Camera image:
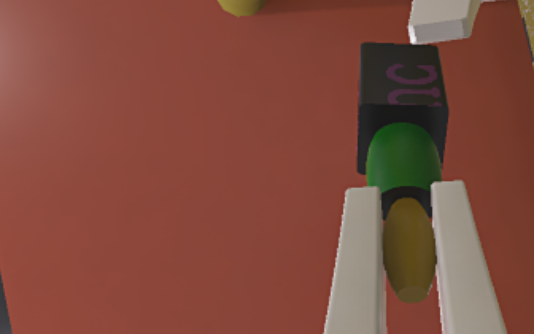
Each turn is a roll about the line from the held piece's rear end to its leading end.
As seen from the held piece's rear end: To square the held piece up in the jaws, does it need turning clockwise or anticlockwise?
Anticlockwise

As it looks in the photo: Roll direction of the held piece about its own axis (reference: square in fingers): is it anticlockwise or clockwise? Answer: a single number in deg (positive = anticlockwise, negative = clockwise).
-6

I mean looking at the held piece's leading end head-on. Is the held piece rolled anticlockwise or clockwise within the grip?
Anticlockwise

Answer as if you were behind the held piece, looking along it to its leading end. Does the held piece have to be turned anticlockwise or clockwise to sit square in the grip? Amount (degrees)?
Anticlockwise, 6 deg
